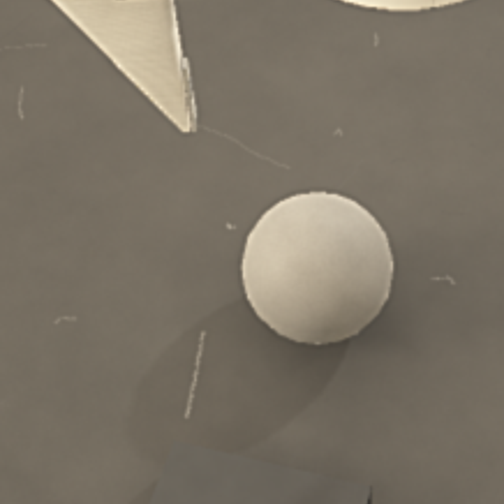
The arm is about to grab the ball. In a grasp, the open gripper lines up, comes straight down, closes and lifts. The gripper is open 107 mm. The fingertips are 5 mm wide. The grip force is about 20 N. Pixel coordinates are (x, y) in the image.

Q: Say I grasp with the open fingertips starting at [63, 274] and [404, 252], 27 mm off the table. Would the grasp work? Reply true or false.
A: true
